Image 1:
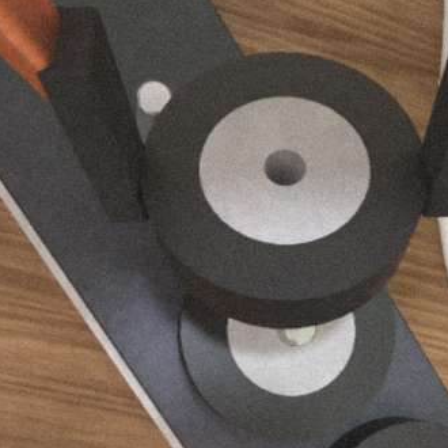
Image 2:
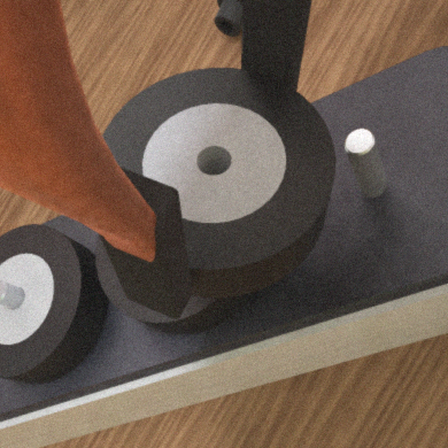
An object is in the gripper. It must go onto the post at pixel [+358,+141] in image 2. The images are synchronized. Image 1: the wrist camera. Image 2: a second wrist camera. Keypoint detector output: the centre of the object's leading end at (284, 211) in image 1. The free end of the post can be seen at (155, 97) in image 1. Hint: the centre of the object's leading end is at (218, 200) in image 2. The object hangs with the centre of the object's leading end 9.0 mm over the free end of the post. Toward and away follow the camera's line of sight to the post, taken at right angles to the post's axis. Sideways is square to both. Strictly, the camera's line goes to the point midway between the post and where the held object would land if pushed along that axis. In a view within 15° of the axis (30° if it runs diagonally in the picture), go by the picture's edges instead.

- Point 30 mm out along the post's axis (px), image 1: (161, 8)
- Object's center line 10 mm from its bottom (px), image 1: (284, 179)
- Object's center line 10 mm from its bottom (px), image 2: (215, 171)
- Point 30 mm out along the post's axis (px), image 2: (325, 38)
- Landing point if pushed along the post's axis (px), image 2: (235, 218)
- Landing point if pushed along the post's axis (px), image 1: (273, 222)
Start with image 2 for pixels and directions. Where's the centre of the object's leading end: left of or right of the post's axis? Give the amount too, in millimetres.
Left, 31.0 mm
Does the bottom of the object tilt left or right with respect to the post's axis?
Left
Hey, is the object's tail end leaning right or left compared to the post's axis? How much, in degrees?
Right, 21°
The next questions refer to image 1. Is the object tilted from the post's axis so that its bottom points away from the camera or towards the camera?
Towards
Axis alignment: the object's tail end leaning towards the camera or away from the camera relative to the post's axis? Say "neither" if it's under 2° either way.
Away
